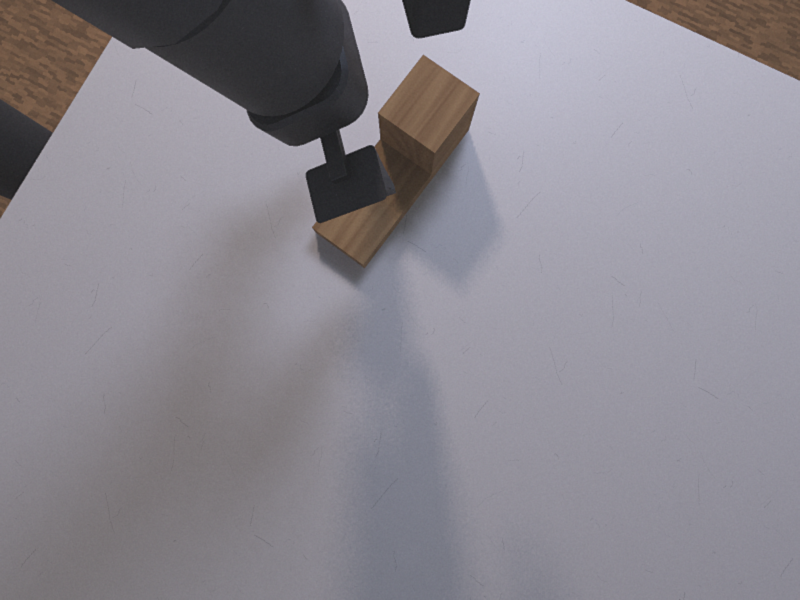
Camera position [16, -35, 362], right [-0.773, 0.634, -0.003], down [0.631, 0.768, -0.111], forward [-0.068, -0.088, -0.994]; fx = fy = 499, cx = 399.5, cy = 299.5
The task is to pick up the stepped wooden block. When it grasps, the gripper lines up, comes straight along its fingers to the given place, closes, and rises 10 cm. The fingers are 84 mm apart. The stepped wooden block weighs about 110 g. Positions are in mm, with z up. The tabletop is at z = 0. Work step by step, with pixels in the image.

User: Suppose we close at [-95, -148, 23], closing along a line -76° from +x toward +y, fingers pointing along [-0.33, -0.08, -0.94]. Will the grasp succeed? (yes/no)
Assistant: Open fingertips: [373, 98] and [468, 166]
Their height above the table: 23 mm
Way in: clear.
The fingers overlap it by 35 mm from their tips.
Width at the pads: 45 mm
Once gripped, the pads press on it head-on.
Weight: about 110 g
Center of mass: [409, 147]
The pads can hold that.
Answer: yes
